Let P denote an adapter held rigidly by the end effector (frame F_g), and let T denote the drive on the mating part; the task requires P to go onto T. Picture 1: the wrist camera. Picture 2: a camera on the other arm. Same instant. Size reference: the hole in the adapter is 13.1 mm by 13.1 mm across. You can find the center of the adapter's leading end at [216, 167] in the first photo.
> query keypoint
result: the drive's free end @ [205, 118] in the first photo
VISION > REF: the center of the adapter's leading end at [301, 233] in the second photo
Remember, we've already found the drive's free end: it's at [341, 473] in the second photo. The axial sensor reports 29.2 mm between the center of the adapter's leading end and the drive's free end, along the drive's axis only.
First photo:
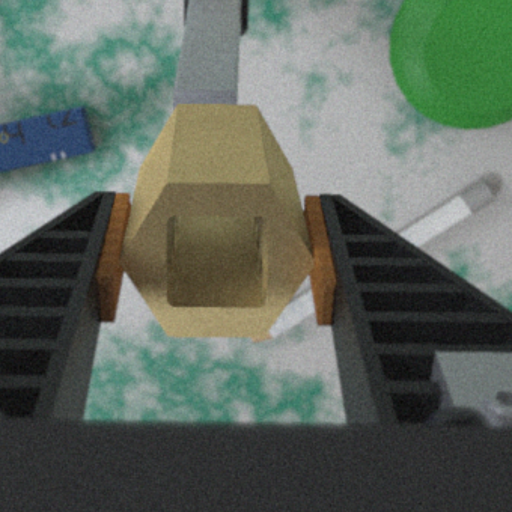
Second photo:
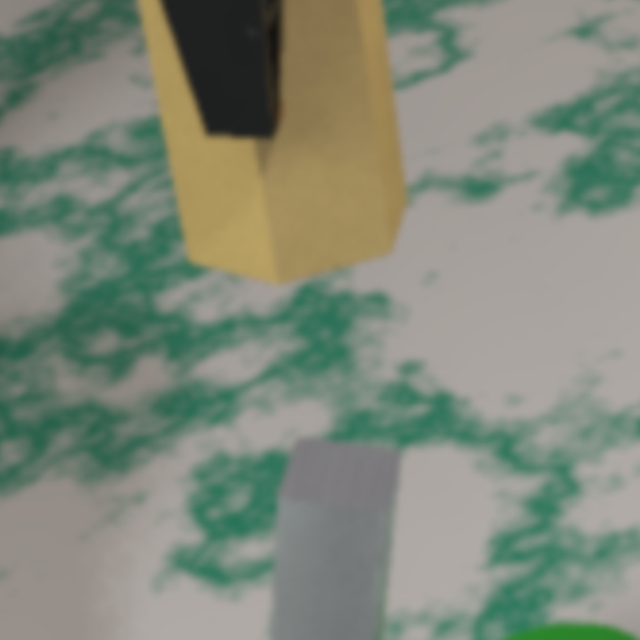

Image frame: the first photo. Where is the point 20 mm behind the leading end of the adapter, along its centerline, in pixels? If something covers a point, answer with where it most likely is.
[216, 215]
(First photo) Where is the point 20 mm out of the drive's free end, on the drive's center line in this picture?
[199, 171]
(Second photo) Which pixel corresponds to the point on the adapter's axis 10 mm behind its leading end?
[287, 149]
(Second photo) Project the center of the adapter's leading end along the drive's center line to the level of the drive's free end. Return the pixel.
[287, 449]
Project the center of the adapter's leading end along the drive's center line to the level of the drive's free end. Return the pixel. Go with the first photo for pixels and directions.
[222, 87]
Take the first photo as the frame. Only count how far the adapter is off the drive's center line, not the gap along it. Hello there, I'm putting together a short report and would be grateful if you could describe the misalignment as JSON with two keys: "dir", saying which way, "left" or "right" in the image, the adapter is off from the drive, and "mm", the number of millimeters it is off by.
{"dir": "right", "mm": 3}
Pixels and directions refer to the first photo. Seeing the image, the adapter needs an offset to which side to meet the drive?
The left
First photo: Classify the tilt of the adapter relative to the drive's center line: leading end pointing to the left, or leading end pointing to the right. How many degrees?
1.4° left
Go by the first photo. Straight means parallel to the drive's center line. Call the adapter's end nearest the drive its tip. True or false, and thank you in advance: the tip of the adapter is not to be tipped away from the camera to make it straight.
True
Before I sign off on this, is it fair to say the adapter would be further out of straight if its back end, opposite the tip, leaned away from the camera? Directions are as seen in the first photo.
No
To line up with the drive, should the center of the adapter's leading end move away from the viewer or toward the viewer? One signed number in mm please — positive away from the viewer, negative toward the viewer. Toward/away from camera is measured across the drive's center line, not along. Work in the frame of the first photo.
7
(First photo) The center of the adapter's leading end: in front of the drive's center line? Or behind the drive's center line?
in front
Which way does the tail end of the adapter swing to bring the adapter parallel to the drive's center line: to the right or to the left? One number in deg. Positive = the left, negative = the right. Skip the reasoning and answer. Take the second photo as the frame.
-11.5
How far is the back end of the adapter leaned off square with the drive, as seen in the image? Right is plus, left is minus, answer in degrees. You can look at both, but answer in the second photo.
-11.5°
